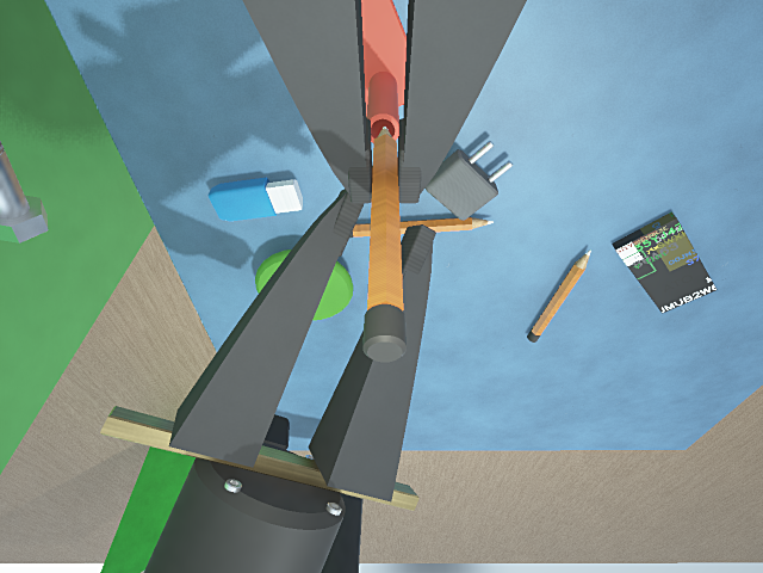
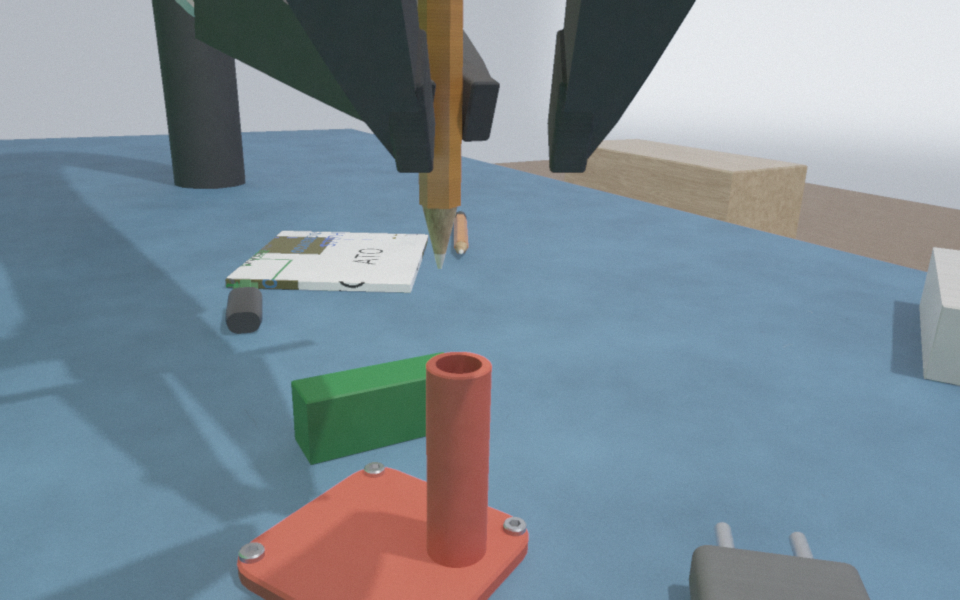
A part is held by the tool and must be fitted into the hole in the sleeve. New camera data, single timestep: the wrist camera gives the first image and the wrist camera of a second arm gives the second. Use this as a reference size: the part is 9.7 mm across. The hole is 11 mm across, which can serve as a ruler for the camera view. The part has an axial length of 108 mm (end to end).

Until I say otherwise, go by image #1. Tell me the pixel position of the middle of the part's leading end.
(384, 127)

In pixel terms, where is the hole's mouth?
(382, 130)

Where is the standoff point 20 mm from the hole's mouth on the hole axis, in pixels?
(382, 153)

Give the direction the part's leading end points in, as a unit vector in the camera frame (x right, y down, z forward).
[0.00, -0.71, 0.70]

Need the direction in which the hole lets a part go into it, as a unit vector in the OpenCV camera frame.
[0.00, -0.71, 0.70]

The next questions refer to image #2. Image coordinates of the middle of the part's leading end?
(439, 268)

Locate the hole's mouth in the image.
(459, 363)

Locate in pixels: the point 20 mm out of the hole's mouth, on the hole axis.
(460, 282)

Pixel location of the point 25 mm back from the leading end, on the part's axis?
(440, 161)

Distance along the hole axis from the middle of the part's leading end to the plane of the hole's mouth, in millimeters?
20 mm

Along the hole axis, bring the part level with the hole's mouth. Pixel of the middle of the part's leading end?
(439, 347)

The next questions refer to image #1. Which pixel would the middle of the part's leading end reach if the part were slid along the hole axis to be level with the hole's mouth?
(384, 106)

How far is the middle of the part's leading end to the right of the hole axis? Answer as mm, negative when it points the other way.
1

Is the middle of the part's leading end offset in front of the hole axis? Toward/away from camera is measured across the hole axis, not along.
yes
